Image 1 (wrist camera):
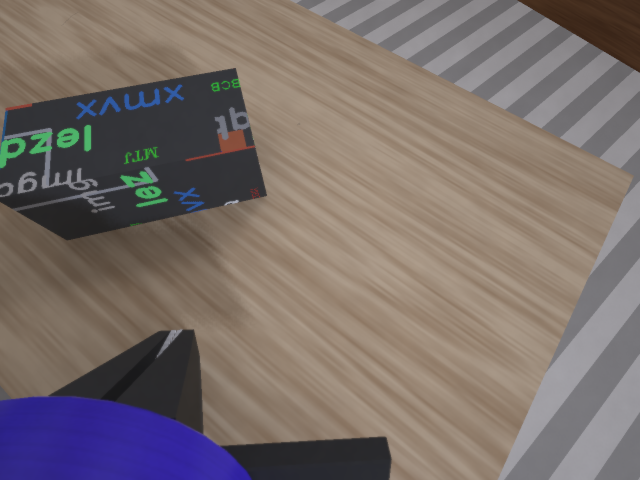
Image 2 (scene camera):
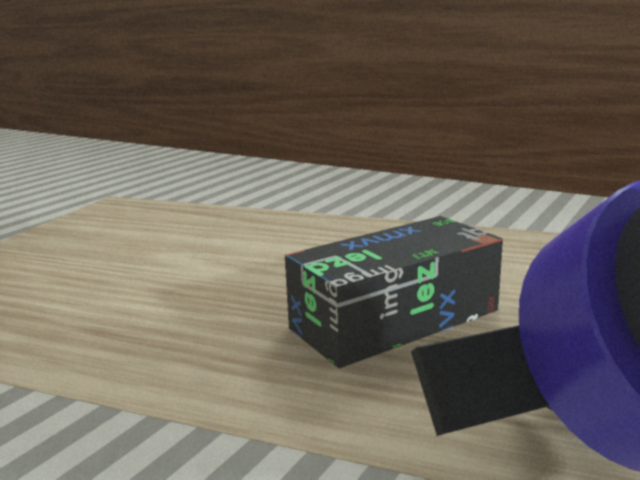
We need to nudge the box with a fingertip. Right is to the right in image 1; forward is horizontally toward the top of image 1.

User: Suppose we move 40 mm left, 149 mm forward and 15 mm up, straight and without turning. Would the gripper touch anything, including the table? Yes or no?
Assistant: Yes

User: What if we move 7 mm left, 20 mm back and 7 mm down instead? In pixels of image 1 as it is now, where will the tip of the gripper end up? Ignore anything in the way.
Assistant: (158, 401)

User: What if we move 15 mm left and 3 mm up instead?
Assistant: (135, 340)
